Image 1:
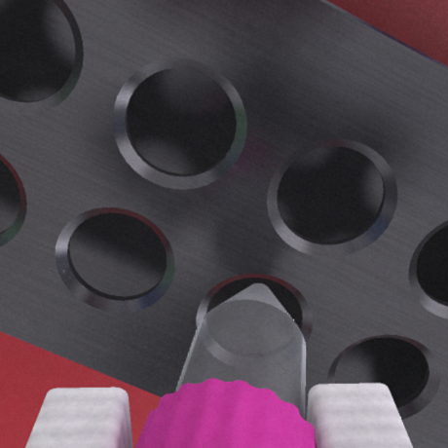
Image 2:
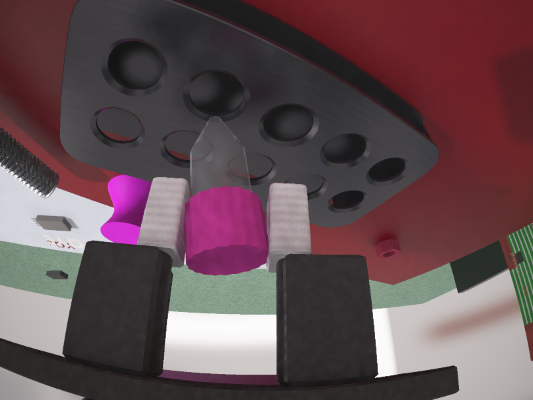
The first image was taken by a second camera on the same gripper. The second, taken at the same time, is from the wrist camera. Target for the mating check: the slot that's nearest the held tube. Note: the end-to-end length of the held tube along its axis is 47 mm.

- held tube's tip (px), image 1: x=259, y=293
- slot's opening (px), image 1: x=254, y=323
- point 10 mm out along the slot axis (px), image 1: x=254, y=362
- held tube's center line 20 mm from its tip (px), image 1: x=244, y=374
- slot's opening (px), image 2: x=216, y=97
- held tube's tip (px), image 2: x=214, y=120
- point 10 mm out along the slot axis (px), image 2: x=214, y=119
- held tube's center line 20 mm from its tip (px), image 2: x=219, y=169
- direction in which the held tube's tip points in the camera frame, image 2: [-0.16, -0.85, 0.51]
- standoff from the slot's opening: 2.1 mm
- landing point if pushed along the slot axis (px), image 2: x=215, y=116
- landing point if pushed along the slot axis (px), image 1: x=258, y=286

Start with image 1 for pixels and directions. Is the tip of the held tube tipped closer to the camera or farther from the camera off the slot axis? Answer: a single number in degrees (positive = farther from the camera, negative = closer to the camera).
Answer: 2

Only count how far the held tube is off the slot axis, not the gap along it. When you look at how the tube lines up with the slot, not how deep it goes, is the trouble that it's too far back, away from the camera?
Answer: No

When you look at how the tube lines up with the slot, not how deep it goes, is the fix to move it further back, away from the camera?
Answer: Yes

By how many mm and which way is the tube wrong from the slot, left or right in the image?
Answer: 0.9 mm right

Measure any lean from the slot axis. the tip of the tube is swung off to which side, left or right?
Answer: right

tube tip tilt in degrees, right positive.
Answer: 6
